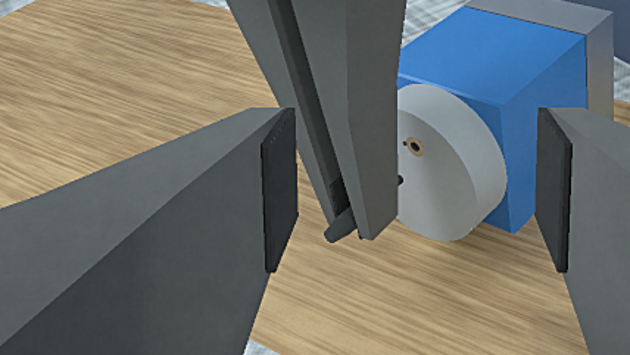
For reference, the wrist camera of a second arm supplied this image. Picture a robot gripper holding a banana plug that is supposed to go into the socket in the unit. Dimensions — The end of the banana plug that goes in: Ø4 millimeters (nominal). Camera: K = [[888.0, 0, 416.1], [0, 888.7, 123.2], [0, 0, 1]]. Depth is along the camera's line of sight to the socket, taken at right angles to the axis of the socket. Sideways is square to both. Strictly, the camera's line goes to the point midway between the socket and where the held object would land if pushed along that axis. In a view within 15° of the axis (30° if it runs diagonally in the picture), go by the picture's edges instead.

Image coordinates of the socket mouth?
(415, 146)
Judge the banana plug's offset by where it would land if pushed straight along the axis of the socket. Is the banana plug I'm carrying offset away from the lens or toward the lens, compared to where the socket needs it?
It's offset away from the lens.
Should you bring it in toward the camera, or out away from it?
In toward the camera
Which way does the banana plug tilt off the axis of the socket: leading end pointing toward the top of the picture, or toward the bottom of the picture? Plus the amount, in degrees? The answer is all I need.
0°
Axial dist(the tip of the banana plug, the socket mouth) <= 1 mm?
no
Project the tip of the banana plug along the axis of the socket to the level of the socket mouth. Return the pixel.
(417, 163)
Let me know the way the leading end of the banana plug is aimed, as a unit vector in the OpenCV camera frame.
[0.63, -0.49, 0.60]
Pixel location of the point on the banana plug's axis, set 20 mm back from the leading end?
(366, 206)
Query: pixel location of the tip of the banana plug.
(400, 177)
